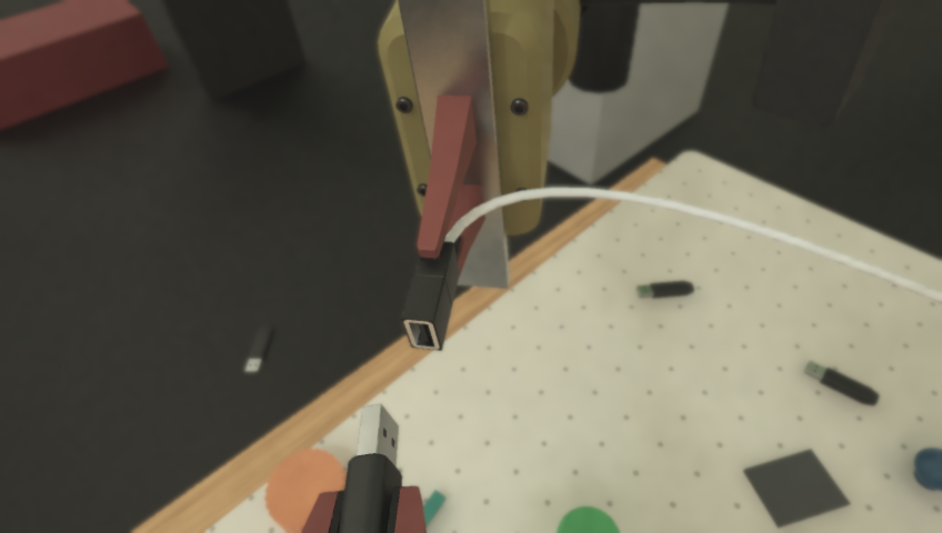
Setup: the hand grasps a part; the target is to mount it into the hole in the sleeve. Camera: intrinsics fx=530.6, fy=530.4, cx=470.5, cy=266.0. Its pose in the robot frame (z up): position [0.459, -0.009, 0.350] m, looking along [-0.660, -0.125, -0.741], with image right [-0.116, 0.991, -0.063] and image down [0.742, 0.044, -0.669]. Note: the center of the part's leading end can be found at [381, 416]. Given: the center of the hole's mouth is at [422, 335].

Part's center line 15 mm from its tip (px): [374, 486]
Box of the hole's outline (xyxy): [408, 322, 435, 347]
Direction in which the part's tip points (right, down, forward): [-0.03, -0.71, 0.70]
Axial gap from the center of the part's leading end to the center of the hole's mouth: 20.8 mm
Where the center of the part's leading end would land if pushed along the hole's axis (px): [404, 333]

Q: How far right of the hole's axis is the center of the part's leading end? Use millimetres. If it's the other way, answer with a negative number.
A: -4.1

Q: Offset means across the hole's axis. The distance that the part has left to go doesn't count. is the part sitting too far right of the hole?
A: no

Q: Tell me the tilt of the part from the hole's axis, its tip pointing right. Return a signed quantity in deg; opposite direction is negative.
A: -9

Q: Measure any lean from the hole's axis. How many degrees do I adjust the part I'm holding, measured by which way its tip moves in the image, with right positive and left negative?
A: 9°

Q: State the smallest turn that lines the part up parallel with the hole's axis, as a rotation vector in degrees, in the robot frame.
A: [0, 6, -12]

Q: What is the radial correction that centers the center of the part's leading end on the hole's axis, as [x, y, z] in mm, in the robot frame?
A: [0.3, 4.3, 0.2]

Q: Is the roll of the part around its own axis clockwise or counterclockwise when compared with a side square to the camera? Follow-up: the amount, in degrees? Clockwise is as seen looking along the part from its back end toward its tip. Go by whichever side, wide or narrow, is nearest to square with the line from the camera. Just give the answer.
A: Counterclockwise, 25°

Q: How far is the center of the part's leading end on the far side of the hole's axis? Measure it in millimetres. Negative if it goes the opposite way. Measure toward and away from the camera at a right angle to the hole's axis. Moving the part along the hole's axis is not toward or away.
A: 1.4

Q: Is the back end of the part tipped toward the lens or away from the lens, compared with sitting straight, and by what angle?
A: Toward the lens, 9°

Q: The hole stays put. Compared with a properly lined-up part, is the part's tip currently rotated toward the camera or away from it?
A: The tip is rotated 9° away from the camera.

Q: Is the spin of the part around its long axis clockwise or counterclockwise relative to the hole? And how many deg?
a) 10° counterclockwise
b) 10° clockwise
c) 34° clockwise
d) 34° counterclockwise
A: a

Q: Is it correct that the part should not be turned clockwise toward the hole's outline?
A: No
